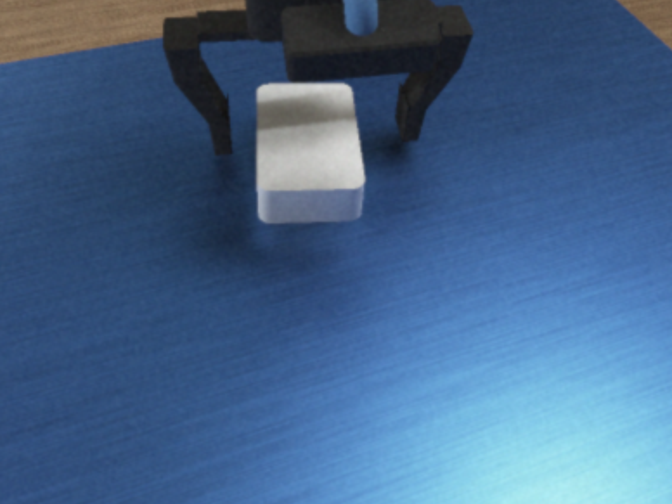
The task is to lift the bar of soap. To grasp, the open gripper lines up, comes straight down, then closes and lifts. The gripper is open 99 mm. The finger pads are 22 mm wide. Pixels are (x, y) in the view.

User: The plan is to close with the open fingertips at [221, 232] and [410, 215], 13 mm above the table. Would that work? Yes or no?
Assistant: No
